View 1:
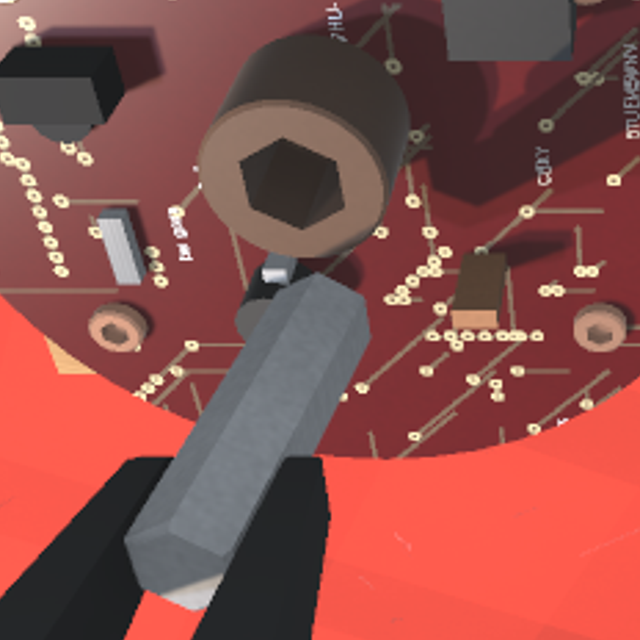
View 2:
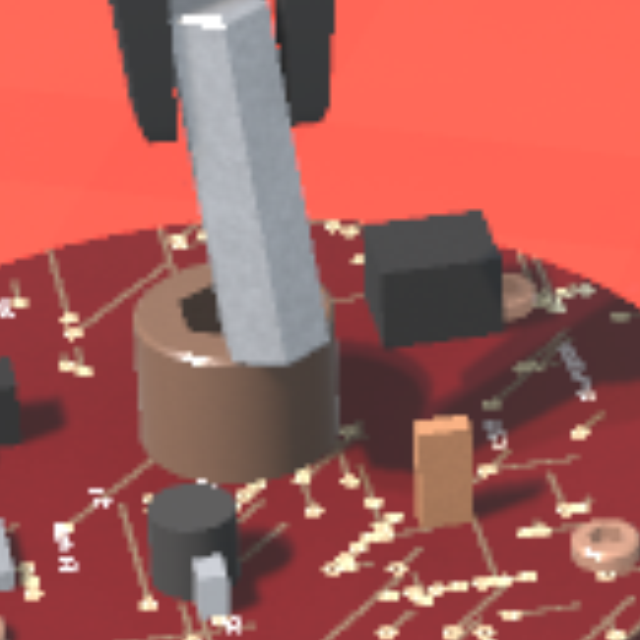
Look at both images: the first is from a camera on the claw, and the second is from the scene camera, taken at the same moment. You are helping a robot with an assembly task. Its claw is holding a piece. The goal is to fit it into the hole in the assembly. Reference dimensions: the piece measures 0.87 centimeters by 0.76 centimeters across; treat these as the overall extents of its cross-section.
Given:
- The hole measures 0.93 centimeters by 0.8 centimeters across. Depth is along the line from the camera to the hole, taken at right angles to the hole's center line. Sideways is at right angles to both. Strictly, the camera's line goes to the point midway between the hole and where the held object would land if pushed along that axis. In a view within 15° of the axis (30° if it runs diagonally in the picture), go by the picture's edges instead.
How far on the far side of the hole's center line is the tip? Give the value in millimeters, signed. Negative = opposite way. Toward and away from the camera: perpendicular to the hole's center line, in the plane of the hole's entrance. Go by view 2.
-10.6

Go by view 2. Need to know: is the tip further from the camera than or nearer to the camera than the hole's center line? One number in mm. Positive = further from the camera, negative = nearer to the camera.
-10.6

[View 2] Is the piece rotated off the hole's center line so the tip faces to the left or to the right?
Right

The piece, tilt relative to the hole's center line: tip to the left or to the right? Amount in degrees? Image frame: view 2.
Right, 7 deg

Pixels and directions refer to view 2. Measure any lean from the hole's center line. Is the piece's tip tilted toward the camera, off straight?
Yes.

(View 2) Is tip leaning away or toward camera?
toward

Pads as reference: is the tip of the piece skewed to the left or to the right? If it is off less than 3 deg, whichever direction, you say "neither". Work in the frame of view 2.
Right
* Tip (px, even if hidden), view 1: (326, 310)
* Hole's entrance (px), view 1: (292, 185)
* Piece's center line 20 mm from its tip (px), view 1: (239, 468)
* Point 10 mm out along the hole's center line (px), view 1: (263, 257)
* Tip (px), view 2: (277, 344)
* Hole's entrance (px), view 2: (233, 308)
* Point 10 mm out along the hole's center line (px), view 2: (227, 200)
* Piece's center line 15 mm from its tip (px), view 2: (246, 175)
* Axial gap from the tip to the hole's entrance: 3.0 mm
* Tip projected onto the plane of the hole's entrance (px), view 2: (279, 377)
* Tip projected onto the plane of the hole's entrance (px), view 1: (334, 289)
